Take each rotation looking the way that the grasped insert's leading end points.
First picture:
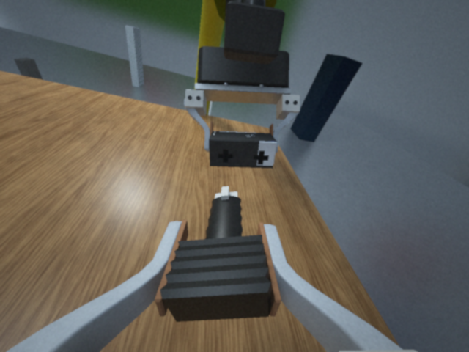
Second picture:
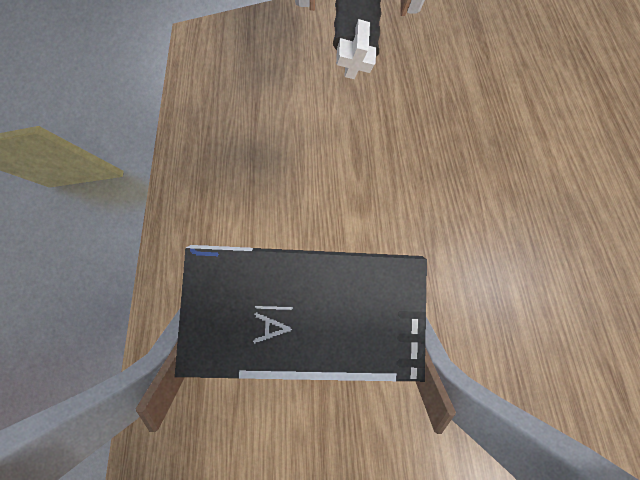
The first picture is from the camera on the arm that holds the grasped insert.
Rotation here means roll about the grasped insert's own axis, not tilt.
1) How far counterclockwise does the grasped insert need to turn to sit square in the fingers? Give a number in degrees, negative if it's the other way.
-10.6
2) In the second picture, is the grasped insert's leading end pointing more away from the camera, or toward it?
Toward
